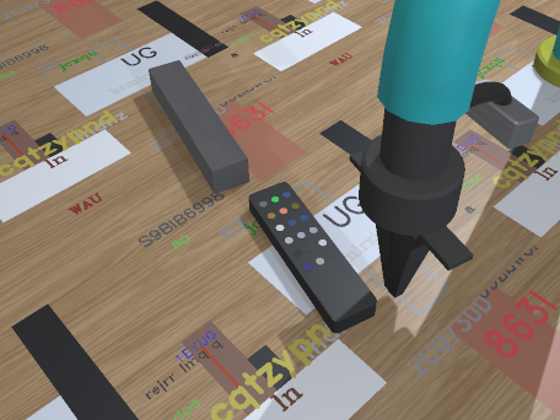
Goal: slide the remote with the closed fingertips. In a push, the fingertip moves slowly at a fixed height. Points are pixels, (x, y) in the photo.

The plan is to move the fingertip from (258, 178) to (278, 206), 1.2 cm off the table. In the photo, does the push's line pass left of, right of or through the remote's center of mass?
Through it

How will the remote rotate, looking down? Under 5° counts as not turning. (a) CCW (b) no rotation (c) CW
b
